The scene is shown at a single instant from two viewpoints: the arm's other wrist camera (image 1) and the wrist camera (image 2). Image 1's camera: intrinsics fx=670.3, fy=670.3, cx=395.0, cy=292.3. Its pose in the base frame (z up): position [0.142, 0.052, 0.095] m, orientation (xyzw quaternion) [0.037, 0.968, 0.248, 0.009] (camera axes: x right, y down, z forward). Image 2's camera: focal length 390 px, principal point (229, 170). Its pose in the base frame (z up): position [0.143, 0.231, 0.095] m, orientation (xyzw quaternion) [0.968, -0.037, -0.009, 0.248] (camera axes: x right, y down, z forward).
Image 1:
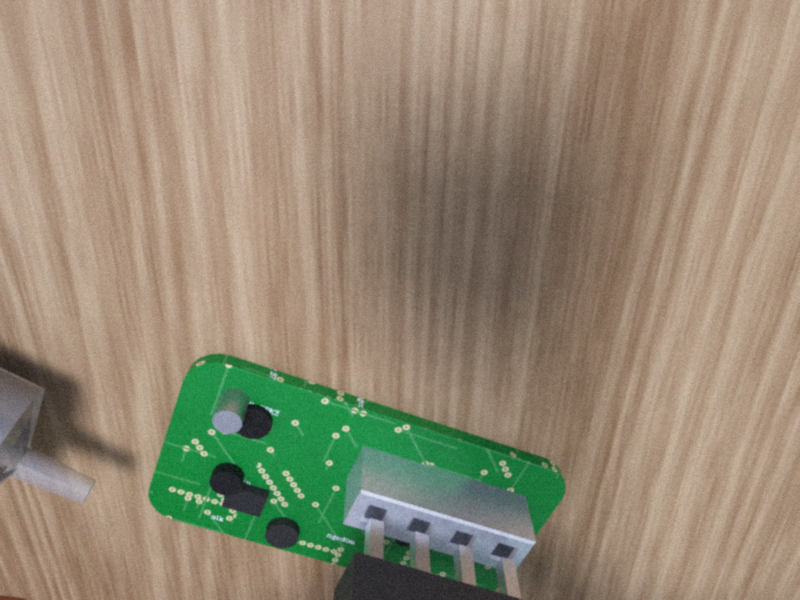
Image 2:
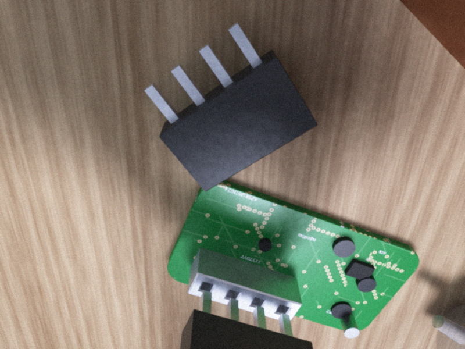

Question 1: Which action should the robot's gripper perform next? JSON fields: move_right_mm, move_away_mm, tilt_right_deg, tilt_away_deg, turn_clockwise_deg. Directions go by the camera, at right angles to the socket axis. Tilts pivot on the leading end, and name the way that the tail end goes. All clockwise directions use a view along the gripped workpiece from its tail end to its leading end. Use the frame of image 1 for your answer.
{"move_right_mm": 0.1, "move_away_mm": 0.1, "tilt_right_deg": 0, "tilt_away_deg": 0, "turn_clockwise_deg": 0}
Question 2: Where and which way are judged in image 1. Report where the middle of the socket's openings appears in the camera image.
(440, 534)
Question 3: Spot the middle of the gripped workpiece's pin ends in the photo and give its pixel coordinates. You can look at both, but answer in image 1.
(441, 544)
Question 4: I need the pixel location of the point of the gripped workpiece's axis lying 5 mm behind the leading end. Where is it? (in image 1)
(442, 569)
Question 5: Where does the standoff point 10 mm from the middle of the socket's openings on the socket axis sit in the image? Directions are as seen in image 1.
(444, 585)
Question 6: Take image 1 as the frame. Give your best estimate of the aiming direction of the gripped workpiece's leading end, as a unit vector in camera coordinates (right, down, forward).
[0.01, -0.48, 0.88]
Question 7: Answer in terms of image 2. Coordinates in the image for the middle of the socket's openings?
(245, 299)
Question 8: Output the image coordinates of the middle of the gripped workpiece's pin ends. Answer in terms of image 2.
(245, 305)
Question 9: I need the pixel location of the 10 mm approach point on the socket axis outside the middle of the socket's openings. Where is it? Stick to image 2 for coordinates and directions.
(246, 328)
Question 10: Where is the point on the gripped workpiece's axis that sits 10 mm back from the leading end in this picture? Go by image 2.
(247, 335)
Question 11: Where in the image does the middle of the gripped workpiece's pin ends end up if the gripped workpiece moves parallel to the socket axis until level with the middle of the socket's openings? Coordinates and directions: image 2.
(245, 299)
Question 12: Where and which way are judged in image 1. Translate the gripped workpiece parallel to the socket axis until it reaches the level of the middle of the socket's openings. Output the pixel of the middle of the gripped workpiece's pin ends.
(440, 534)
